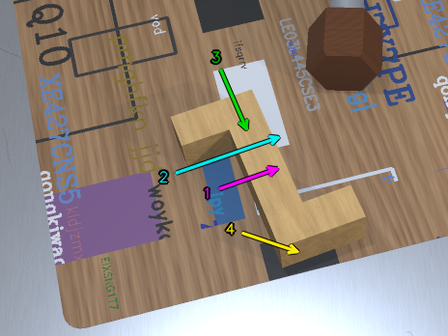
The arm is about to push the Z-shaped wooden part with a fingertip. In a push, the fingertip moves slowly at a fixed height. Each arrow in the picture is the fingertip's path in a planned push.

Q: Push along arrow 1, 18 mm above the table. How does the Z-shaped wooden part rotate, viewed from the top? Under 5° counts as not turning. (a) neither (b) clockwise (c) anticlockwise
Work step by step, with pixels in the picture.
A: The push goes from (220, 188) to (276, 168).
In the picture, it goes mostly right.
The center of mass is at (266, 176).
The push's line passes through the center of mass.
Pushing right, through the center of mass, slides it with almost no turn.
Answer: a
